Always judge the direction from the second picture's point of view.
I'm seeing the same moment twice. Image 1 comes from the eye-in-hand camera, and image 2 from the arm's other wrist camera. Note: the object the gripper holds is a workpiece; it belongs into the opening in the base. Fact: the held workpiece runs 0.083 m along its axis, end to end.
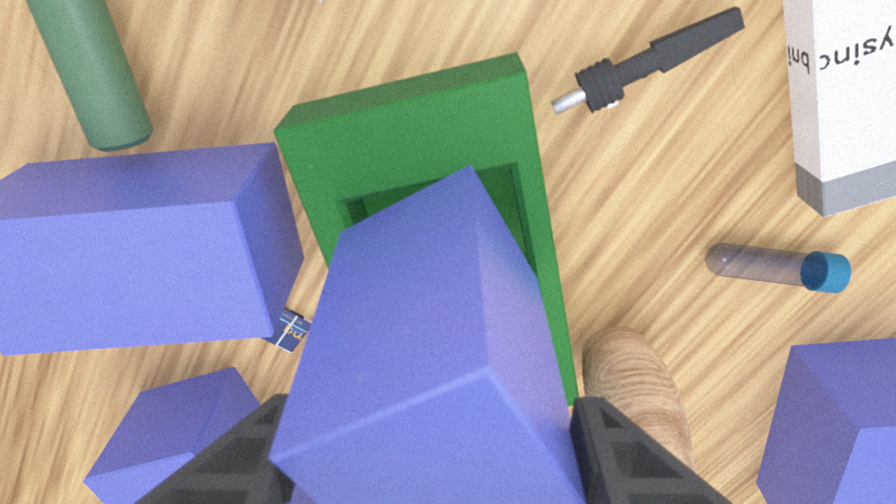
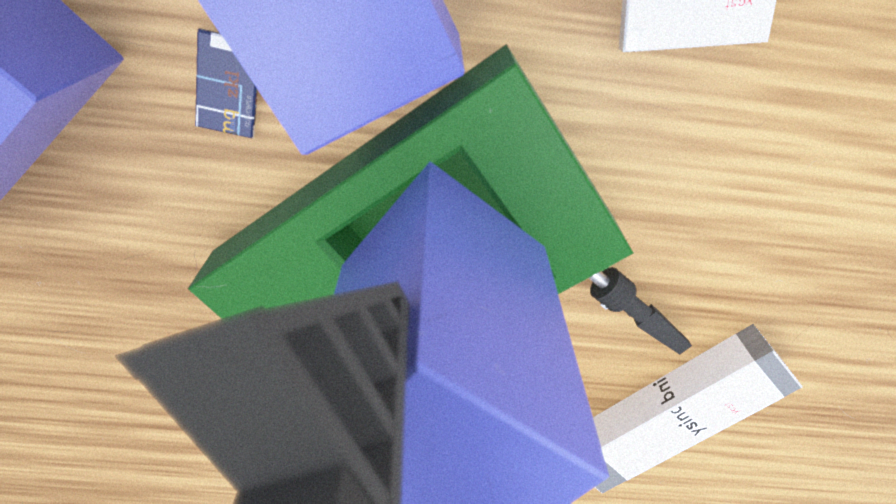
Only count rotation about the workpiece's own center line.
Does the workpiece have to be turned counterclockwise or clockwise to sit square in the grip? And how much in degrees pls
Clockwise, 30°
